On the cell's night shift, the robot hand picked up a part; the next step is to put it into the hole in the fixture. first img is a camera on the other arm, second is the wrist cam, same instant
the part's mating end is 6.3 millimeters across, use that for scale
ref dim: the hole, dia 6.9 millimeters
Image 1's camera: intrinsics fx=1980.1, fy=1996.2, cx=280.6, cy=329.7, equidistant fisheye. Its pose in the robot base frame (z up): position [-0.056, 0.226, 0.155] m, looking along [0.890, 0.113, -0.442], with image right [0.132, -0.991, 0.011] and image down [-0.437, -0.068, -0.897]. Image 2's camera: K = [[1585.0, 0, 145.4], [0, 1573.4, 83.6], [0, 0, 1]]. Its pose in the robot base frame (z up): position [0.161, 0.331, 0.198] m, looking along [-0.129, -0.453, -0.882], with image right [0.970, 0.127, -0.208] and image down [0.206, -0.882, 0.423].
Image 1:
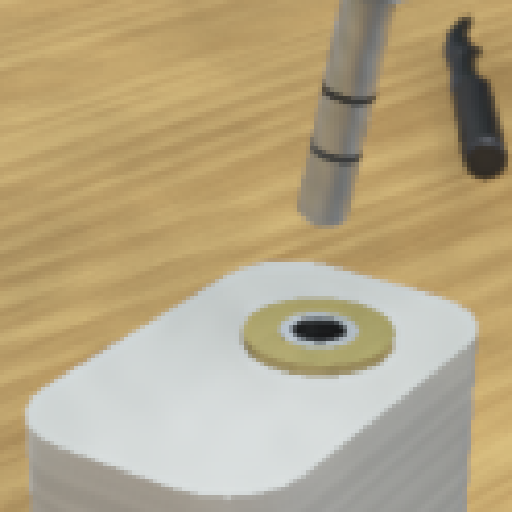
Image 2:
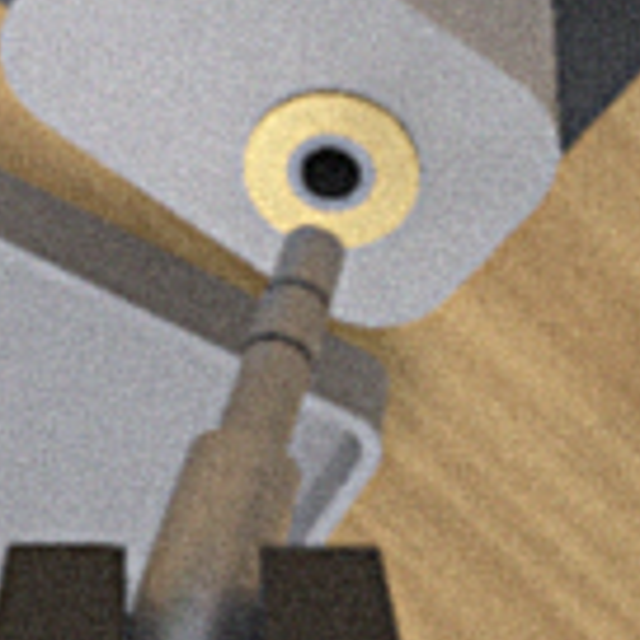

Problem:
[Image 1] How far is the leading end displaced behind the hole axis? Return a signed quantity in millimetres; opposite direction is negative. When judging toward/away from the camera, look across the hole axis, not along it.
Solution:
0.2
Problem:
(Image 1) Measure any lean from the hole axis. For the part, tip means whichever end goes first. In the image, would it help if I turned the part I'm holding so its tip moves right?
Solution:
Yes
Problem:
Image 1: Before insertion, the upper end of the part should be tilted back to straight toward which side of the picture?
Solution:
Left
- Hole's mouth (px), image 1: (318, 330)
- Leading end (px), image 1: (321, 218)
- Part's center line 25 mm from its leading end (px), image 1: (363, 25)
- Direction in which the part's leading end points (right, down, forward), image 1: [-0.18, 0.84, 0.51]
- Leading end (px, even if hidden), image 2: (316, 243)
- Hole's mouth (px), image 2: (330, 173)
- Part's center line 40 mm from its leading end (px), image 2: (212, 563)
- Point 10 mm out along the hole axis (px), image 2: (320, 219)
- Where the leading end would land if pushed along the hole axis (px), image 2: (332, 173)
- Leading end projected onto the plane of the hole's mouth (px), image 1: (318, 329)
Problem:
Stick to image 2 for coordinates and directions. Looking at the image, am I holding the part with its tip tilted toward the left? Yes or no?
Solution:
No
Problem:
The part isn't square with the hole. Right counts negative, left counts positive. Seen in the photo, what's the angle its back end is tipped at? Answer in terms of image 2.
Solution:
4°
